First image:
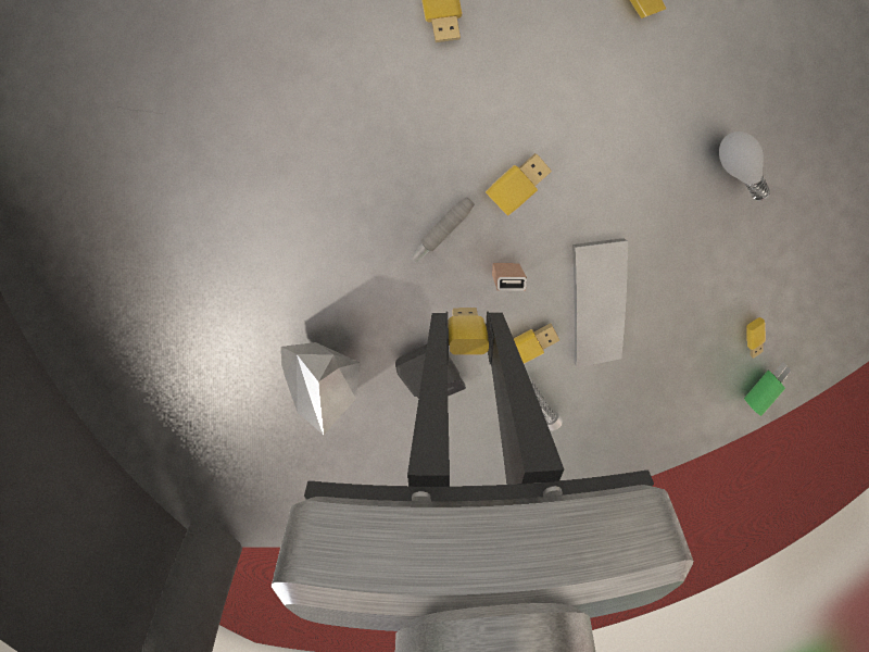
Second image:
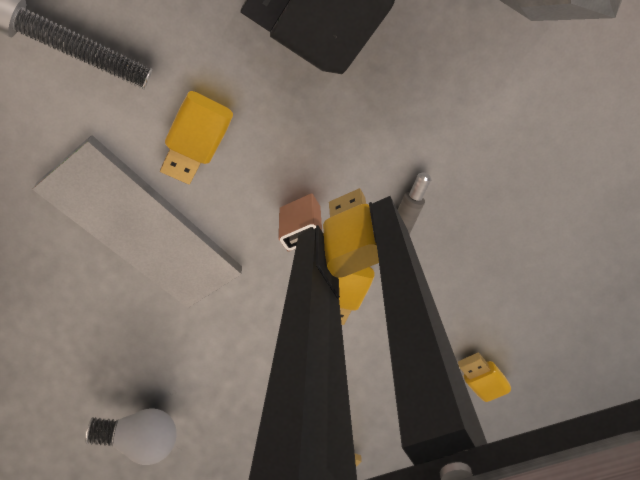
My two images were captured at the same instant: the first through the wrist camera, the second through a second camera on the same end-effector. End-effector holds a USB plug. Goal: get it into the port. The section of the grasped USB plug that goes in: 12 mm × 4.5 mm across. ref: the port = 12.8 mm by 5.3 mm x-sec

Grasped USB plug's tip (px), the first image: (464, 311)
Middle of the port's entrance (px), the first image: (511, 283)
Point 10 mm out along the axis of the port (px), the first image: (515, 292)
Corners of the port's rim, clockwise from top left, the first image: (500, 279), (524, 279), (523, 288), (499, 288)
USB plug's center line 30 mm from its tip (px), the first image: (468, 343)
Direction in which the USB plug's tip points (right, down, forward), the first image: [-0.01, -0.49, 0.87]
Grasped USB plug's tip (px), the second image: (346, 199)
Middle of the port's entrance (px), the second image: (300, 237)
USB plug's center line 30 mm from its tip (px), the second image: (354, 255)
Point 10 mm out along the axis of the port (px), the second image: (300, 254)
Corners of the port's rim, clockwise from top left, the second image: (282, 239), (312, 226), (318, 236), (289, 248)
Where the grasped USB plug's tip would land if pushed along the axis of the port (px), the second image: (345, 187)
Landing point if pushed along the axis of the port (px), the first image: (463, 305)
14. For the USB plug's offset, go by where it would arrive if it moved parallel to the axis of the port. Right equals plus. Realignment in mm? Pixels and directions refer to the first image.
26.8 mm
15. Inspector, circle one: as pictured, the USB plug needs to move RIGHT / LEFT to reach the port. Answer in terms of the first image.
Right
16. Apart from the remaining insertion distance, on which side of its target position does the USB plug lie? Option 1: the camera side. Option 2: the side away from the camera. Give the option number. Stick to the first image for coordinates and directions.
2
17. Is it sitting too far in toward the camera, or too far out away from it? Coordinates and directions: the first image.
Too far out away from it
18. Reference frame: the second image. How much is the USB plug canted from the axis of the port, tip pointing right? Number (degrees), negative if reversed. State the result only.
0
